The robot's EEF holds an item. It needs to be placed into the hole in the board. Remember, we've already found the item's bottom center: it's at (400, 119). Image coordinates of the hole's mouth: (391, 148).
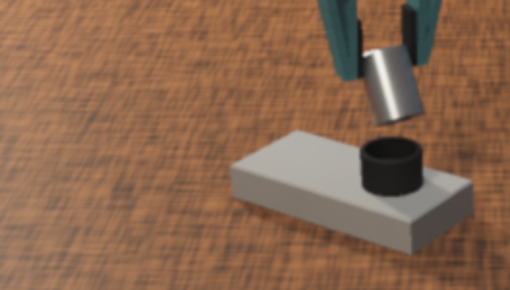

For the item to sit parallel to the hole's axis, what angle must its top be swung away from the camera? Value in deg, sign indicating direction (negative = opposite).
-29.6

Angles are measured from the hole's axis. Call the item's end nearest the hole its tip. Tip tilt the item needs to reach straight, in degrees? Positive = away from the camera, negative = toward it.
+29.6°

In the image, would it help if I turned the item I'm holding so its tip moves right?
No
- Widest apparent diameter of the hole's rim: 53 px
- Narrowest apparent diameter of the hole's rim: 22 px
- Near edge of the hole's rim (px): (391, 159)
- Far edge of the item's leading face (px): (403, 121)
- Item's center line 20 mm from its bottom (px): (382, 56)
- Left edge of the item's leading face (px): (375, 126)
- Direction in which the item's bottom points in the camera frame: [0.27, 0.96, 0.04]
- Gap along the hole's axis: 9 mm
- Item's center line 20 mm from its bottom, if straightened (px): (397, 58)
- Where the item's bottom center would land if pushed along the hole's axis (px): (401, 147)
